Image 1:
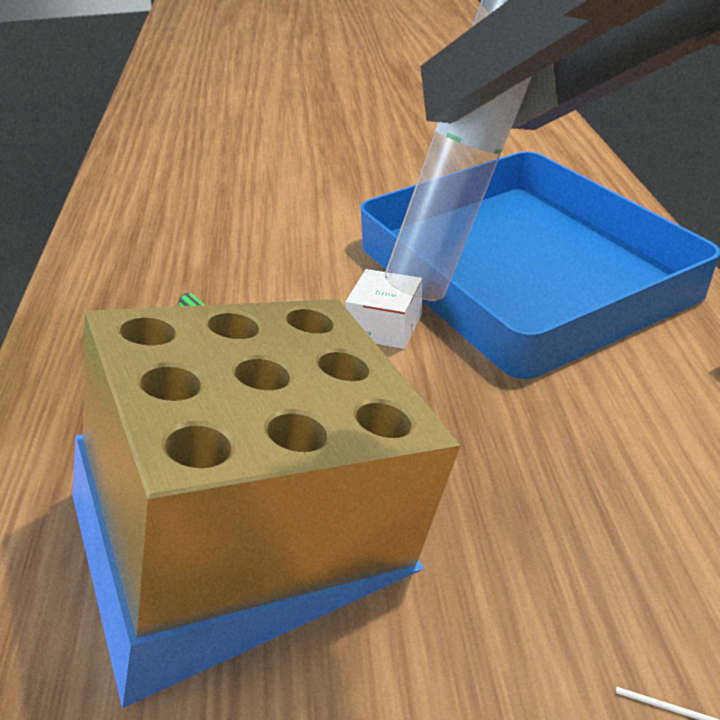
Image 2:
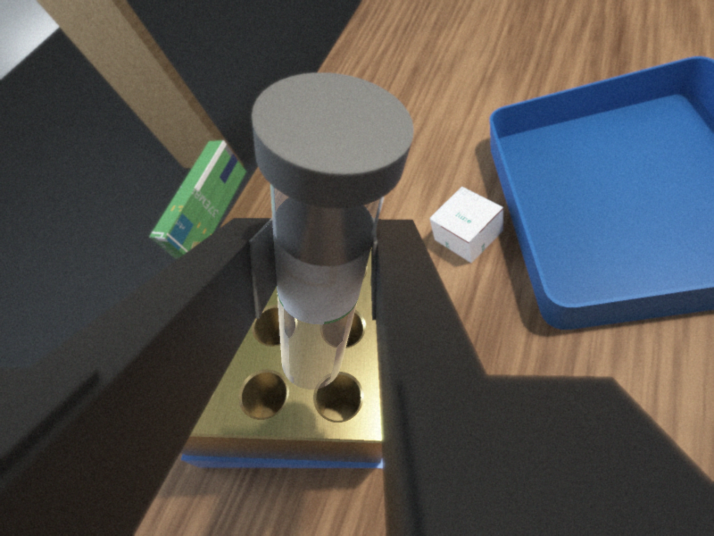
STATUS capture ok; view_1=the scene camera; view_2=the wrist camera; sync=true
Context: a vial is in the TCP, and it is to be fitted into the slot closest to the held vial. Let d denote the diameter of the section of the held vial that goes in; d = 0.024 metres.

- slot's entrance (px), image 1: (384, 417)
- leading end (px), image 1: (413, 287)
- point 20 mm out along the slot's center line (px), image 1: (395, 380)
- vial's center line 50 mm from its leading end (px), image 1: (461, 159)
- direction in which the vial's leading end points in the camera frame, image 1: [-0.30, 0.85, 0.42]
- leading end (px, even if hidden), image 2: (311, 360)
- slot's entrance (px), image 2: (338, 396)
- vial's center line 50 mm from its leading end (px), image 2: (317, 298)
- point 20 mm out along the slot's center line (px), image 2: (336, 385)
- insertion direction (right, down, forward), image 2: [0.01, 0.54, 0.84]
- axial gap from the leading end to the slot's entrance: 67.5 mm
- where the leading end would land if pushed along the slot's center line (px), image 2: (324, 403)
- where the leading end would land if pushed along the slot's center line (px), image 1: (374, 425)
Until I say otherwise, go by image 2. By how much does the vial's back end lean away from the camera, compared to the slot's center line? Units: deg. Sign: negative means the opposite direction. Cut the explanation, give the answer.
0
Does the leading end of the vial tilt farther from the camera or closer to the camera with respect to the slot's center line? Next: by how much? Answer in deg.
0°
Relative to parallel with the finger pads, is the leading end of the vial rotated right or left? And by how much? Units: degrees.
left, 8°
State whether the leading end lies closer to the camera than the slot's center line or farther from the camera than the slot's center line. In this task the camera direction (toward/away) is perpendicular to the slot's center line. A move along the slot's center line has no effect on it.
closer
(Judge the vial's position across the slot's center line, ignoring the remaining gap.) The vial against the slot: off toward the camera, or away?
toward the camera
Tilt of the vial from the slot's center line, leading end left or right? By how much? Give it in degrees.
left, 8°
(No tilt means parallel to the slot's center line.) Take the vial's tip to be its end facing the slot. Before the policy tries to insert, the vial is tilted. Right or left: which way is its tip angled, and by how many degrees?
Left, 8 degrees
